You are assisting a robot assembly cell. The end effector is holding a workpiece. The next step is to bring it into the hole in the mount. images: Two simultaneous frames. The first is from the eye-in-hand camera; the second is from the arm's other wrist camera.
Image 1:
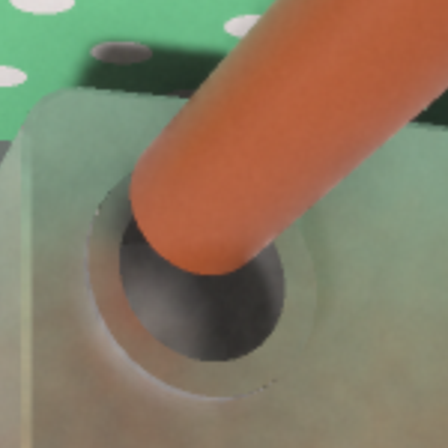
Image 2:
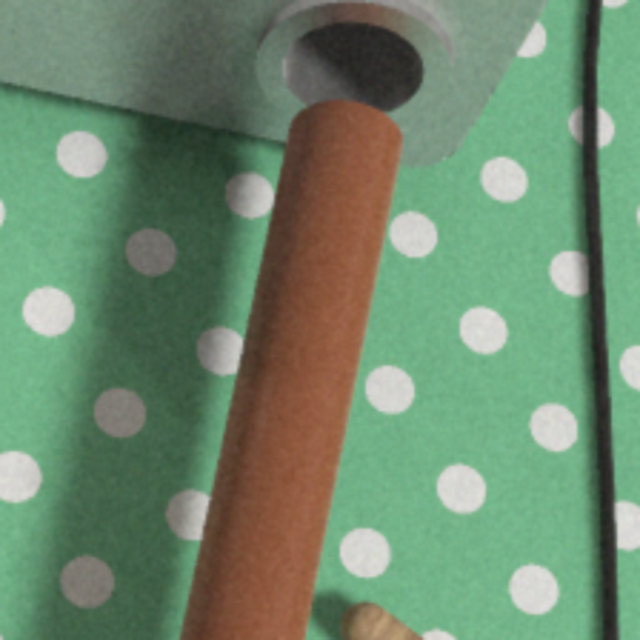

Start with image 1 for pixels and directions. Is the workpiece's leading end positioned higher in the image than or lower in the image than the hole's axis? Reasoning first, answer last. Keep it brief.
Tip at (198, 202), hole at (202, 272)
Gap along the axis ≈ 5.0 mm
Pushed straight in, it lands at (186, 216)
Its miss has a component of 56.8 px toward the top of the picture
Scale that way ≈ 9.87 px/mm
Offset = 56.8 / 9.87 = 5.8 mm
Final answer: higher
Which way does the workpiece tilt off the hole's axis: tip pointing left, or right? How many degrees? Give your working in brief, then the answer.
Tip at (198, 202)
30 mm back along its center line: (303, 97)
If it were straight, that would be at (283, 106)
The difference has a component of 22.0 px right
At about 10.72 px/mm, that's 22.0 / 10.72 = 2.1 mm
Its back end leans asin(2.1 / 30) = 4° that way, so its tip points left
Final answer: left, 4°
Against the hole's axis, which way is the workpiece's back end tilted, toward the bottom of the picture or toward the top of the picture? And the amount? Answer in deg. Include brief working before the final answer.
Tip at (198, 202)
30 mm back along its center line: (303, 97)
If it were straight, that would be at (283, 106)
The difference has a component of 10.5 px toward the top of the picture
At about 10.96 px/mm, that's 10.5 / 10.96 = 1.0 mm
Its back end leans asin(1.0 / 30) = 2° that way, so its tip points toward the bottom of the picture
Final answer: up, 2°
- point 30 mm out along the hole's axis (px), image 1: (286, 187)
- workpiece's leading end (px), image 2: (345, 137)
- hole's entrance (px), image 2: (352, 72)
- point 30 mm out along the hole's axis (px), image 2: (324, 291)
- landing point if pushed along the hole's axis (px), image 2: (350, 103)
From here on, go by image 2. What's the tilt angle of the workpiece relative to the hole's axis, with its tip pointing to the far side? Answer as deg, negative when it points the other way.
-1
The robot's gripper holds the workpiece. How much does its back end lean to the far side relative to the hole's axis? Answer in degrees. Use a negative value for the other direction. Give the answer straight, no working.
+1
